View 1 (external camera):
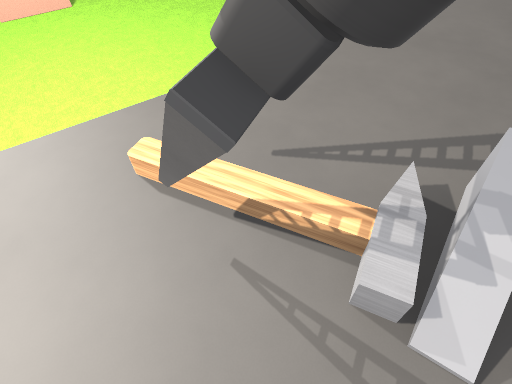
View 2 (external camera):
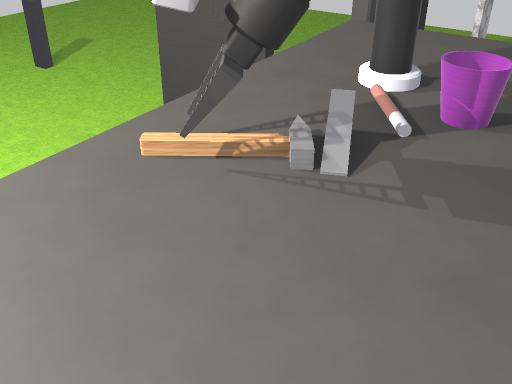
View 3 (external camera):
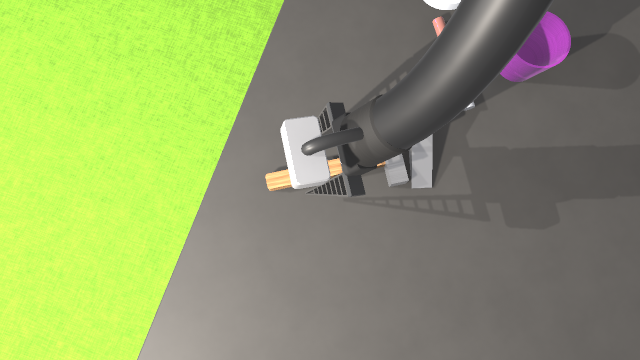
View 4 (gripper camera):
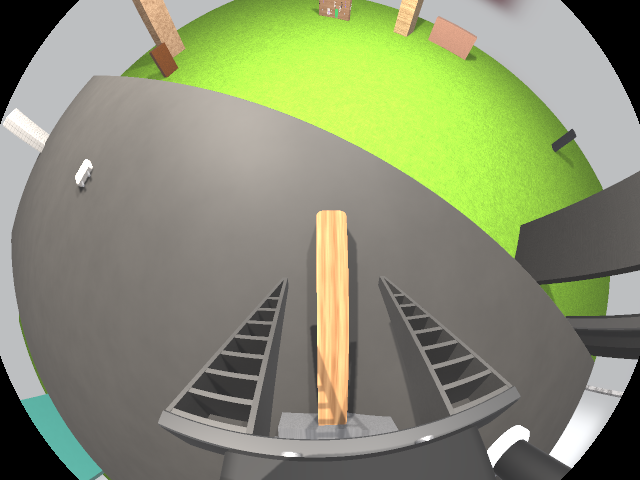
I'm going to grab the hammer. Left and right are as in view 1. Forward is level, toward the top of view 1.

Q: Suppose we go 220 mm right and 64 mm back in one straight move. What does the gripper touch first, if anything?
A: The steel wedge
